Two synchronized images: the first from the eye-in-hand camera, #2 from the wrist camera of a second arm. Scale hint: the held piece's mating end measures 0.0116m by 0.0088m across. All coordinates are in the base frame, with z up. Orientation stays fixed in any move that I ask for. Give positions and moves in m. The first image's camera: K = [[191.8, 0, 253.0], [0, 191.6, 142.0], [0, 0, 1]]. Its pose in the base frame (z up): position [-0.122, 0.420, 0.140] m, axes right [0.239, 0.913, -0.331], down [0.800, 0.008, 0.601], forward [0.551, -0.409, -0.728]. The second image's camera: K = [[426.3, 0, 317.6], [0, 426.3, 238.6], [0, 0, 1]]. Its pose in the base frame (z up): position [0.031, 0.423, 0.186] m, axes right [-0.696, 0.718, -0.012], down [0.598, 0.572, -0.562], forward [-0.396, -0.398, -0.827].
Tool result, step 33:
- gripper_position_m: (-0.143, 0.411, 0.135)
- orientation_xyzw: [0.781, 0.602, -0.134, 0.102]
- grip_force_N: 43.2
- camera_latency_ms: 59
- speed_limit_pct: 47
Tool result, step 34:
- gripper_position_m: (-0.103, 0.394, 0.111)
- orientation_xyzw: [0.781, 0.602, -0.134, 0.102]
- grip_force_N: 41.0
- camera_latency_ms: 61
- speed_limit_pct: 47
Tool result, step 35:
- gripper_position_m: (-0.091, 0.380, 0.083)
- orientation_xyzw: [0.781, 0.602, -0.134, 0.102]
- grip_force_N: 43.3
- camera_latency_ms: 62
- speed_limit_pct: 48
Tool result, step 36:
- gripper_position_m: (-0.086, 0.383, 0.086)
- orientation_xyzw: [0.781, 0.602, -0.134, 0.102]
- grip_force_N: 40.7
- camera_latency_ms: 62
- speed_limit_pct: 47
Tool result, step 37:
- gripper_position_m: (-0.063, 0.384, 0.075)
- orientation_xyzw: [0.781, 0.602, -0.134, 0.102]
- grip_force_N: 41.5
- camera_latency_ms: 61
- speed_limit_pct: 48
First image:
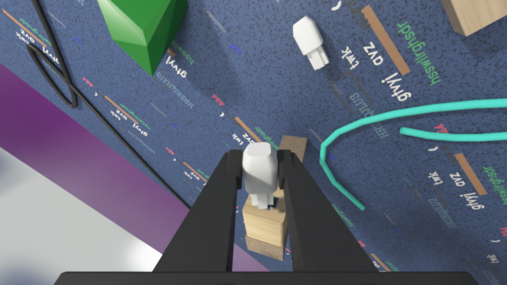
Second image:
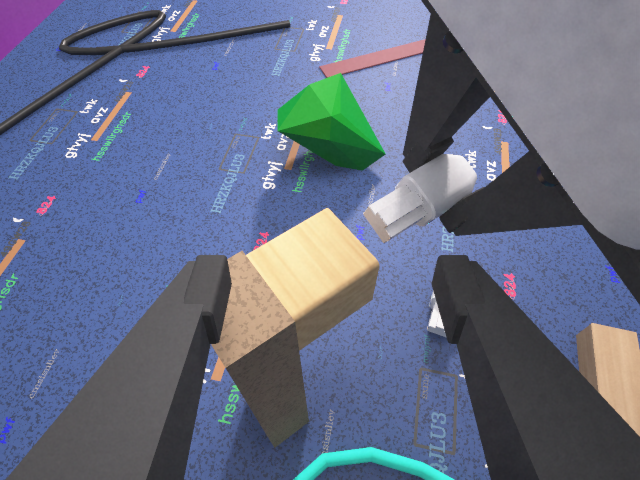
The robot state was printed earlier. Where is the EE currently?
(-0.063, 0.384, 0.075)
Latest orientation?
[0.781, 0.602, -0.134, 0.102]
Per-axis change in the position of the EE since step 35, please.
(0.028, 0.004, -0.008)
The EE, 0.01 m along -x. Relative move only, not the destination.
(-0.010, 0.000, 0.000)
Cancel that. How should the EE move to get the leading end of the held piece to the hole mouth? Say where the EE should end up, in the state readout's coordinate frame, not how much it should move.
(-0.053, 0.383, 0.068)
